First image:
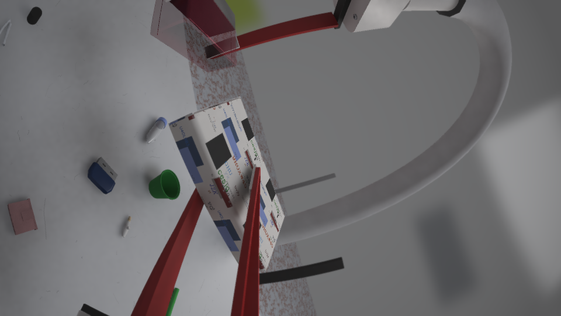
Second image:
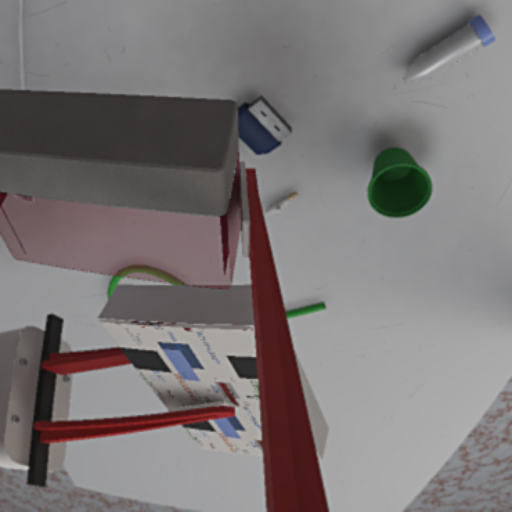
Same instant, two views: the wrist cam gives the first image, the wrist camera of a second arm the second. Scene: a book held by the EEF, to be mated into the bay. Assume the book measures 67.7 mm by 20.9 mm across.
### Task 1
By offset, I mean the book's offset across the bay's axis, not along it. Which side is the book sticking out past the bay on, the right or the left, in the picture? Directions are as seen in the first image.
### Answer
right
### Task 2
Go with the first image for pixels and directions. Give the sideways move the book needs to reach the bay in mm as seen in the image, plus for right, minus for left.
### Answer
-5.7 mm
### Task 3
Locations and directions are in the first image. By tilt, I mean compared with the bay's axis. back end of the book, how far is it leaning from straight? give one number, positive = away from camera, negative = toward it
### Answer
+12°
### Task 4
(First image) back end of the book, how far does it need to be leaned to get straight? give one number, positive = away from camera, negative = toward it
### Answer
-12°
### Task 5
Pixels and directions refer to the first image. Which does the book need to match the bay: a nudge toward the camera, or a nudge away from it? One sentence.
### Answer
It needs a nudge toward the camera.
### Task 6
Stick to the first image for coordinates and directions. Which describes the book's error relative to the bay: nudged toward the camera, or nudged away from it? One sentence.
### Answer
It's nudged away from the camera.
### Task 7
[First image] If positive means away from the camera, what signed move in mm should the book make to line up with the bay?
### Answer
-11.6 mm
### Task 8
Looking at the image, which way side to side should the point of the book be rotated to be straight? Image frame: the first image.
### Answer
Right
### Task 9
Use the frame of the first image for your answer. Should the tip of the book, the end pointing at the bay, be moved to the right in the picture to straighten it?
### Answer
Yes
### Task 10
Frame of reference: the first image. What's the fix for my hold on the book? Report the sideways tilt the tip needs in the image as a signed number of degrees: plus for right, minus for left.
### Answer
18°
